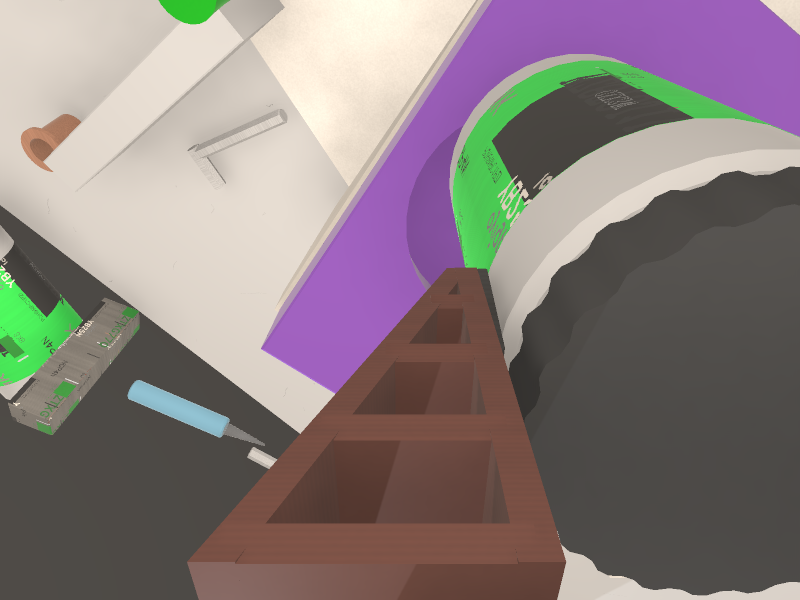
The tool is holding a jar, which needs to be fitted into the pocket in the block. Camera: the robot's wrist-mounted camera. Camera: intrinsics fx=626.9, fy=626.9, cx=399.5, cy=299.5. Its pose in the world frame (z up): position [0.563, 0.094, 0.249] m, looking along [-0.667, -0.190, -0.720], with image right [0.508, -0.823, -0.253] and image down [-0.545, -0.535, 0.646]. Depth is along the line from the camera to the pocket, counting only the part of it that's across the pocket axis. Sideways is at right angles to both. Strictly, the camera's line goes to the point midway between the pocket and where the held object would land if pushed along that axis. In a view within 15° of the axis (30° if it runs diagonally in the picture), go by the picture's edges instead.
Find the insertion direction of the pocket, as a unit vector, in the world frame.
[-0.52, 0.00, -0.85]

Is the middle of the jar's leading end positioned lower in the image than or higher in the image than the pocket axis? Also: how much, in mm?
Higher, 18 mm

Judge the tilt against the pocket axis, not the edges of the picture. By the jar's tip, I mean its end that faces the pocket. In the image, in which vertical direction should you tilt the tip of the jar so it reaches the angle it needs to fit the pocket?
Down

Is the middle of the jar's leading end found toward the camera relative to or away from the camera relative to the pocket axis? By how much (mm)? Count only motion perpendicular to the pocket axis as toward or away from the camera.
Away, 4 mm

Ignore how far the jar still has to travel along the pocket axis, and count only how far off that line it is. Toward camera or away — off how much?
4 mm away from the camera.

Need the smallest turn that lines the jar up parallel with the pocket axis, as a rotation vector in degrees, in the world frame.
[-4, 12, 3]
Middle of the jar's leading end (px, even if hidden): x=563, y=175
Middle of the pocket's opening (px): x=519, y=225
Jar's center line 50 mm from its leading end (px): x=618, y=245
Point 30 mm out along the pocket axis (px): x=547, y=243
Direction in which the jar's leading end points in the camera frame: [0.00, -0.47, 0.88]
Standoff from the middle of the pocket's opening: 7 mm
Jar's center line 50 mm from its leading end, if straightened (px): x=638, y=192
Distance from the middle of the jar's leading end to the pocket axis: 18 mm
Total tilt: 13 degrees
